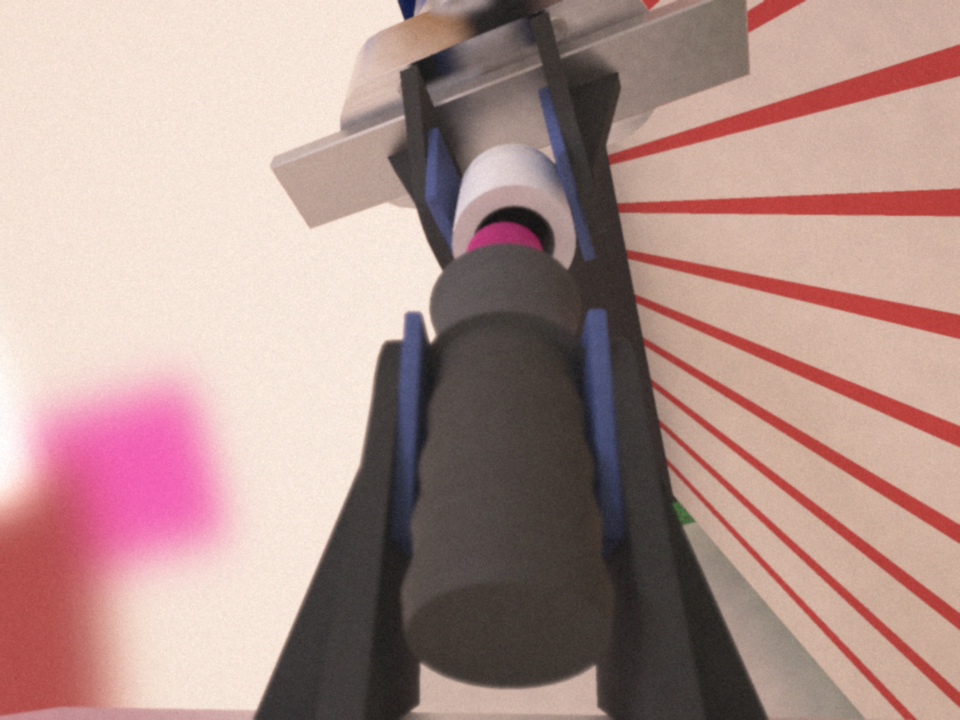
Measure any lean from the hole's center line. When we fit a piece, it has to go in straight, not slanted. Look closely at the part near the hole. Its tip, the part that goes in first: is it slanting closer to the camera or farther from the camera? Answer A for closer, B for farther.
A
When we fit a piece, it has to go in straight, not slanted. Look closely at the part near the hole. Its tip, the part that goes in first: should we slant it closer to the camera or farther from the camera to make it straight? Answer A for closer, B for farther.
B
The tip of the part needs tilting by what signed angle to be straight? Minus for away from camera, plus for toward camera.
-3°
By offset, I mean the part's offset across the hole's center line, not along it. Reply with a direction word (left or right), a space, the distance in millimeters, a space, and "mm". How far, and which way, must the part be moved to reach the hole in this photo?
right 1.6 mm
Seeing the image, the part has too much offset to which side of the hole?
The left
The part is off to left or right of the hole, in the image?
Left
